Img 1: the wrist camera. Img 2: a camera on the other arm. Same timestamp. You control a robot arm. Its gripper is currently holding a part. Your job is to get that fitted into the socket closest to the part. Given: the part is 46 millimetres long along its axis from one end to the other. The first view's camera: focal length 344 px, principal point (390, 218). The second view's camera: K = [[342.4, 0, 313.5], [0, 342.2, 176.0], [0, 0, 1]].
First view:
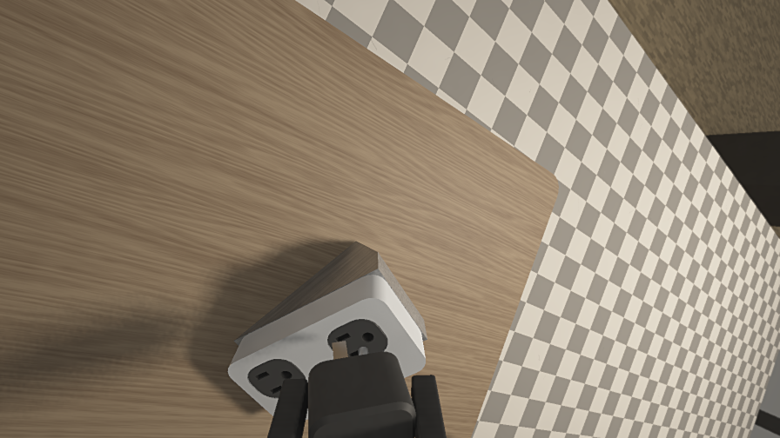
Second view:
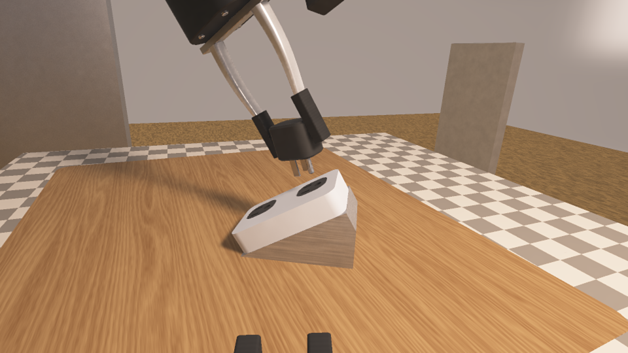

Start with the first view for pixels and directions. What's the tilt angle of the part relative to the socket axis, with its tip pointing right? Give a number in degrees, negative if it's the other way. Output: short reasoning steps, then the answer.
Tip at (350, 351)
30 mm back along its center line: (358, 403)
If it were straight, that would be at (345, 410)
The difference has a component of 13.0 px right
At about 2.54 px/mm, that's 13.0 / 2.54 = 5.1 mm
Its back end leans asin(5.1 / 30) = 10° that way, so its tip points left
Answer: -10
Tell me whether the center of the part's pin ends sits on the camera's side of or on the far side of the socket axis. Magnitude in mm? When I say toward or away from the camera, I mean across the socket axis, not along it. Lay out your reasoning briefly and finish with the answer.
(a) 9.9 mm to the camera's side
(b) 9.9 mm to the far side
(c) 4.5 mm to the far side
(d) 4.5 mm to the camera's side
The first view: tip at (350, 351), socket at (357, 342)
The second view: tip at (306, 173), socket at (311, 186)
Let g be the gap along the axis, d the offset away from the first view's camera, and s the offset to the right in the first view
s ≈ -3.2 mm
In the first view it looks 4.6 mm out along the axis: 0.7 g + 0.71 d + 0.01 s = 4.6
In the second view it looks 12.2 mm out along the axis: 0.97 g - 0.16 d - 0.2 s = 12.2
Solving: g = 11.2 mm, d = -4.5 mm
Answer: d
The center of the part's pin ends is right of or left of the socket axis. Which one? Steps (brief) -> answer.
Tip at (350, 351), socket at (357, 342)
Gap along the axis ≈ 11.2 mm
Pushed straight in, it lands at (352, 334)
Its miss has a component of 6.3 px left
Scale that way ≈ 1.98 px/mm
Offset = 6.3 / 1.98 = 3.2 mm
Answer: Left
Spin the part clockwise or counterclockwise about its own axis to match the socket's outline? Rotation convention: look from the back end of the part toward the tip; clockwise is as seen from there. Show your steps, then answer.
Across its tip, its midline runs from (333, 354) to (367, 349)
Matched to the socket, that would run from (335, 361) to (365, 342)
So it's rolled about 29° clockwise
Answer: Counterclockwise
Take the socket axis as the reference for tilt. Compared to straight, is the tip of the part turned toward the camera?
No
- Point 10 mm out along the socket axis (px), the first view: (356, 357)
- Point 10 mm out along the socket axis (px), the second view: (306, 176)
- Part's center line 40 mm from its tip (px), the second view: (292, 128)
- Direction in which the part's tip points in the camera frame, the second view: [0.27, 0.92, 0.29]
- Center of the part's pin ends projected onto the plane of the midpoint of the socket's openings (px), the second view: (312, 184)
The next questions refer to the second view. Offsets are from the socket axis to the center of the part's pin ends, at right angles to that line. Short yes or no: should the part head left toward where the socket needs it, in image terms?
Yes
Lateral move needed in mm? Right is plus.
-1.7 mm
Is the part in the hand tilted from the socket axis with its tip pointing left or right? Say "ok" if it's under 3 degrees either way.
Left
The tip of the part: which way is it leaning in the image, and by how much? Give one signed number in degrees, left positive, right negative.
11°
